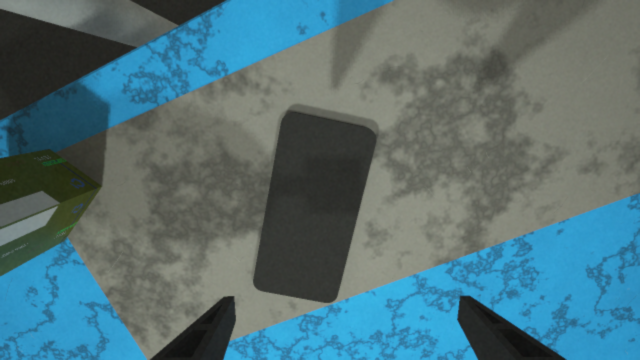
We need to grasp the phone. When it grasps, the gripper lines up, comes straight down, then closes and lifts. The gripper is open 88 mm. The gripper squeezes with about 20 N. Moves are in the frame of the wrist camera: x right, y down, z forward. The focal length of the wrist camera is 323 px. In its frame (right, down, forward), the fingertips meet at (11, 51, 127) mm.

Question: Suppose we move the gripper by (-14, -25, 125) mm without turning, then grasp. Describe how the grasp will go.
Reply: It's held firmly, and lifts cleanly.

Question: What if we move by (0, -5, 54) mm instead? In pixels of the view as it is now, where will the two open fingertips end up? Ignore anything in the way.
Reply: (260, 261) and (417, 261)

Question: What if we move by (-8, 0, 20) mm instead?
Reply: (230, 291) and (423, 290)
